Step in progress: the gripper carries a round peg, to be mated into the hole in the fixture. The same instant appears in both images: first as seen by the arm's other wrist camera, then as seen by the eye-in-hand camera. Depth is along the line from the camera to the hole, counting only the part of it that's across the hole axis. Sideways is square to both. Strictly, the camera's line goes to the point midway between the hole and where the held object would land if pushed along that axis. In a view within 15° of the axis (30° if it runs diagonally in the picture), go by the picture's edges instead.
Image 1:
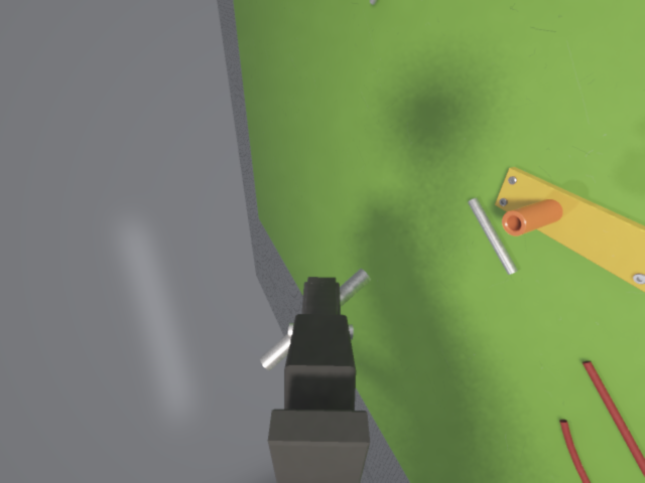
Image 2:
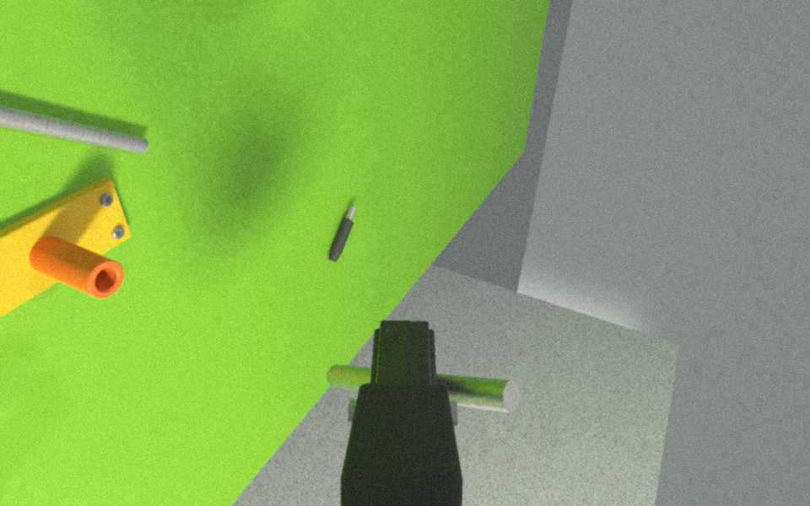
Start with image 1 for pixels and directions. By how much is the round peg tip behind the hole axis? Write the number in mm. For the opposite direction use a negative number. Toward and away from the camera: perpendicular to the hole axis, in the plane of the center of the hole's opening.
0.6
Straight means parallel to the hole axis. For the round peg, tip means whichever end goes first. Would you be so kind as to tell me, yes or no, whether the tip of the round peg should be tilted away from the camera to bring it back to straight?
Yes
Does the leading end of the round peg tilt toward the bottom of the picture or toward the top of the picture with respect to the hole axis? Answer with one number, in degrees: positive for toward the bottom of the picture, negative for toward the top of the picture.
-22
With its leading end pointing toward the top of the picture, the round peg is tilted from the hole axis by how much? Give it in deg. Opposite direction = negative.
22
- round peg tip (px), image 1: (365, 274)
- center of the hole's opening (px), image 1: (513, 223)
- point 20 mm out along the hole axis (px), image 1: (485, 233)
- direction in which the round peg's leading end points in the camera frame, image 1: [0.75, -0.65, 0.09]
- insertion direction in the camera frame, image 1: [0.90, -0.26, 0.36]
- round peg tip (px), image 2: (335, 376)
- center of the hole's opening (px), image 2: (107, 279)
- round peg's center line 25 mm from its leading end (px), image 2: (402, 384)
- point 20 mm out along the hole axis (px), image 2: (150, 298)
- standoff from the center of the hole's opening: 90.4 mm
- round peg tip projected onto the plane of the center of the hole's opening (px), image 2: (108, 278)
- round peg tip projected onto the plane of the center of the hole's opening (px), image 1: (512, 223)
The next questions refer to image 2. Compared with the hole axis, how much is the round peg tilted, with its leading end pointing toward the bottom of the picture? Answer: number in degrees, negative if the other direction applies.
11
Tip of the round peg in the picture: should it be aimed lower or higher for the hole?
higher
